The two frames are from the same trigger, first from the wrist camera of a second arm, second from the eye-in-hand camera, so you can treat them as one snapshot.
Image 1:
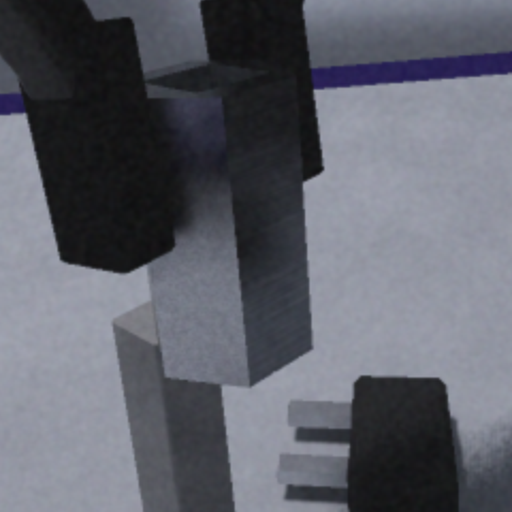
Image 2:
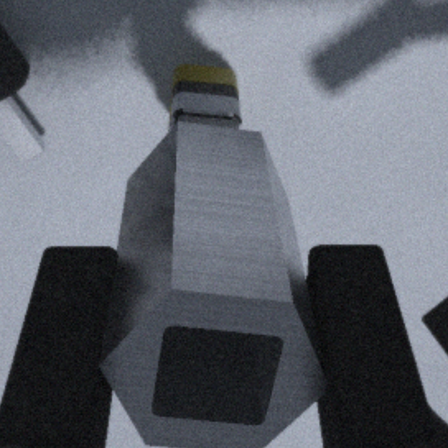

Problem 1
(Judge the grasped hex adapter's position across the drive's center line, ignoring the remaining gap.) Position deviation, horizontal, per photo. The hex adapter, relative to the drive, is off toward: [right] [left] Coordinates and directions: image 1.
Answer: Right
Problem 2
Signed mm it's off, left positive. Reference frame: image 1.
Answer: -10.7 mm
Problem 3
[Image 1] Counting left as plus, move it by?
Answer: 10.7 mm
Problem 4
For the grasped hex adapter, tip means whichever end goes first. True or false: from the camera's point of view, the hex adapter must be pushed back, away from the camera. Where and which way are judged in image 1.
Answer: True
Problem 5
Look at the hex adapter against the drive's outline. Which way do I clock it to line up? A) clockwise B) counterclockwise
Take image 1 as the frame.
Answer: B
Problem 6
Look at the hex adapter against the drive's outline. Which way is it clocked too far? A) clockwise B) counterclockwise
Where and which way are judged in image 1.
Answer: A
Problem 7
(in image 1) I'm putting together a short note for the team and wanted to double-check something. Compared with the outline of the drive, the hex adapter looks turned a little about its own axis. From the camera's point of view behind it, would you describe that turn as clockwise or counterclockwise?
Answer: Clockwise
